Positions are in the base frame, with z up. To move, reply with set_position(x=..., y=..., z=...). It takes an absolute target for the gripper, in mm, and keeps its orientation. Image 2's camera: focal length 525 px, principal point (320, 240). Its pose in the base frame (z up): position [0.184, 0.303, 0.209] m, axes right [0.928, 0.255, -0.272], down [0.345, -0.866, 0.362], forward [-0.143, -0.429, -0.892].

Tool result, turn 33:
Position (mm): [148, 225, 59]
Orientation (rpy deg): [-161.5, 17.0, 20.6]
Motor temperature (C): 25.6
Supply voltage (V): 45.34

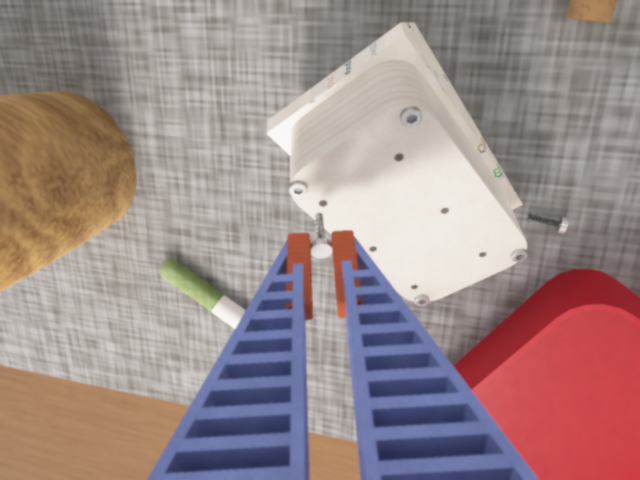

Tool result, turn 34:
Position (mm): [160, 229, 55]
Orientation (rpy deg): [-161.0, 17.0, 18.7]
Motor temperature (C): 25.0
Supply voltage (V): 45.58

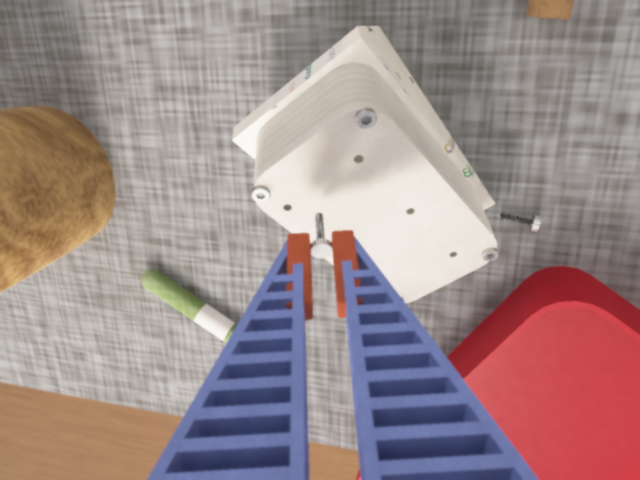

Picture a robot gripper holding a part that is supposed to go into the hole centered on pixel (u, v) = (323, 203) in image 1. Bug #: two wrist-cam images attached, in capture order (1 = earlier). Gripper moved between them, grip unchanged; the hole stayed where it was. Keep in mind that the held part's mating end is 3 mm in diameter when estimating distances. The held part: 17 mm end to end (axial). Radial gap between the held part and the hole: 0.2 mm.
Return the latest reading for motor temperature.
25.0 C

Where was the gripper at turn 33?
[148, 225, 59]

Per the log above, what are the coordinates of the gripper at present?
[160, 229, 55]
